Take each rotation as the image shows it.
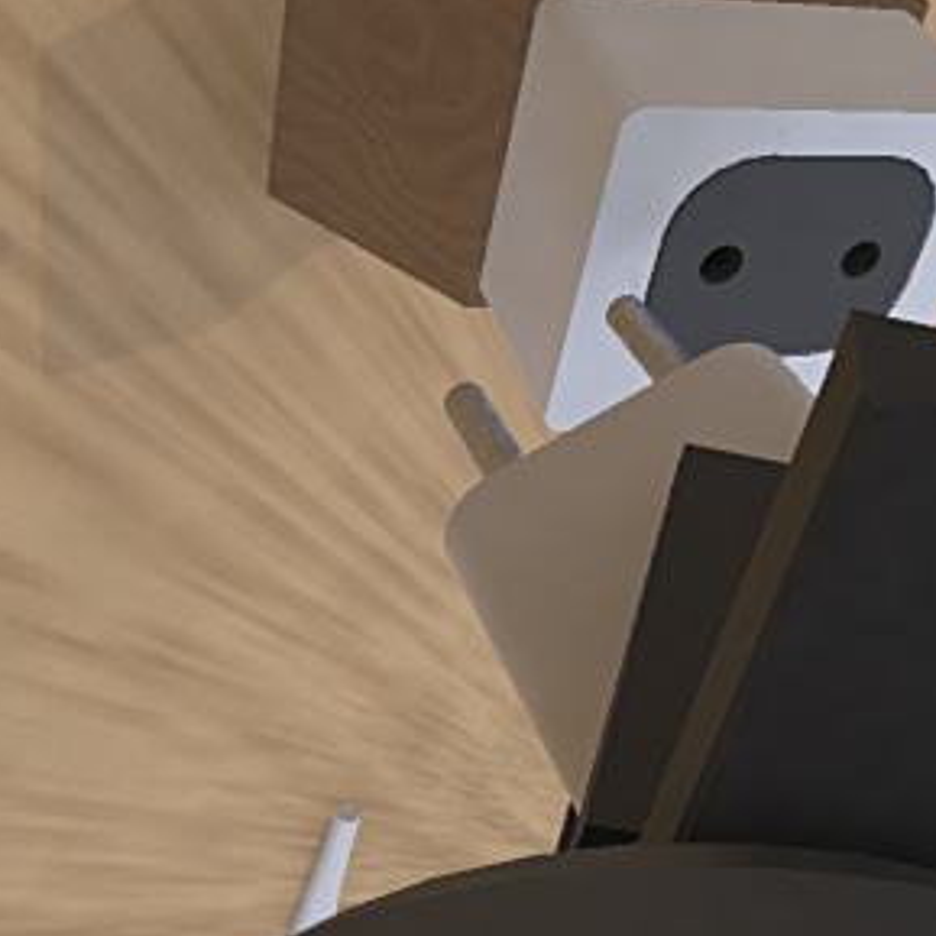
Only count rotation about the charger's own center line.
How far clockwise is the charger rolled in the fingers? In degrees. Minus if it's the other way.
-29
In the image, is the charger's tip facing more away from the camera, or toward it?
away
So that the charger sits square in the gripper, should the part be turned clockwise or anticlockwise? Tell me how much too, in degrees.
clockwise, 29°
